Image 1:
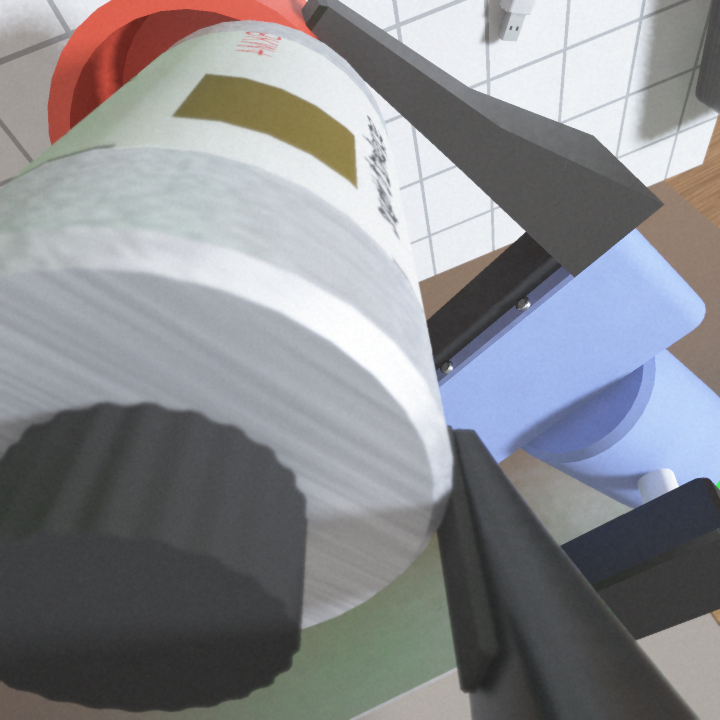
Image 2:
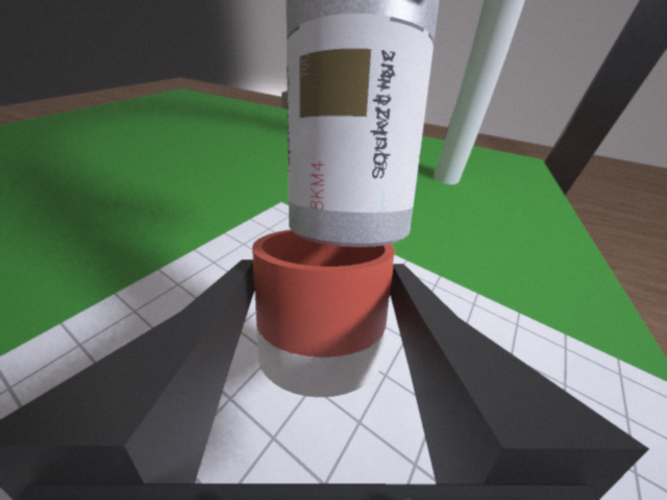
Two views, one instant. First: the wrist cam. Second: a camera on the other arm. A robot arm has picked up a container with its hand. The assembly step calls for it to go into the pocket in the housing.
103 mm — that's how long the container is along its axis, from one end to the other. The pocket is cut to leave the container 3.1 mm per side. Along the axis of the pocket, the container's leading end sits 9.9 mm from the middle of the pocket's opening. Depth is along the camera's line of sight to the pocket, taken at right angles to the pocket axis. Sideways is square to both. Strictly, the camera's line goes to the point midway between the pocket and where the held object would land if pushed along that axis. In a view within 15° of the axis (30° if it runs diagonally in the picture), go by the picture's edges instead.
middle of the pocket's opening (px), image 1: (209, 162)
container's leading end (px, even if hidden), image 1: (263, 165)
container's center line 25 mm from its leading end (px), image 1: (248, 214)
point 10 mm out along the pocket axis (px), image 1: (200, 178)
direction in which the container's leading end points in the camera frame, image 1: [-0.02, -0.62, 0.79]
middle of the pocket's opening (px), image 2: (324, 244)
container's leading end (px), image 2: (348, 230)
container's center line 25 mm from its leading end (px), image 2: (351, 175)
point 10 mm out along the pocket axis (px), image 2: (324, 225)
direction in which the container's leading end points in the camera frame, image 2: [-0.04, 0.95, 0.31]
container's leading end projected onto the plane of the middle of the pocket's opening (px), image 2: (347, 250)
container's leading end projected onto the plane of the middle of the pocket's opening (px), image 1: (268, 150)

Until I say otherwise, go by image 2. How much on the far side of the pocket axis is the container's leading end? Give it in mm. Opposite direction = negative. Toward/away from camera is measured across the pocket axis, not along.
-8

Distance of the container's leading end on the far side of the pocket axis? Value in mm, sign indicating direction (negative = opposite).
-8

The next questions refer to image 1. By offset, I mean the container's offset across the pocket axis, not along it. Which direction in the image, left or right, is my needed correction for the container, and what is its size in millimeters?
Left, 11 mm

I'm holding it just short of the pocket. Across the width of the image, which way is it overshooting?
To the right.
